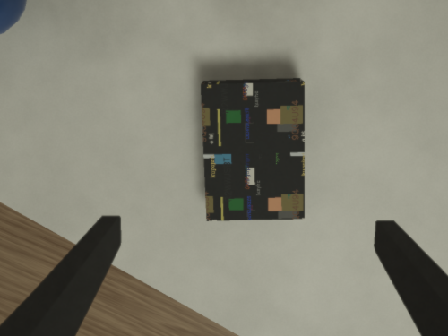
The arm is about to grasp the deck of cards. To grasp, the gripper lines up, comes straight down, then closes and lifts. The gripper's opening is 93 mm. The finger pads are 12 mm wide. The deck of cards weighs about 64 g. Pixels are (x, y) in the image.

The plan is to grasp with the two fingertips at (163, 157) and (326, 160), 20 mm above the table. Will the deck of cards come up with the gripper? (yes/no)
no
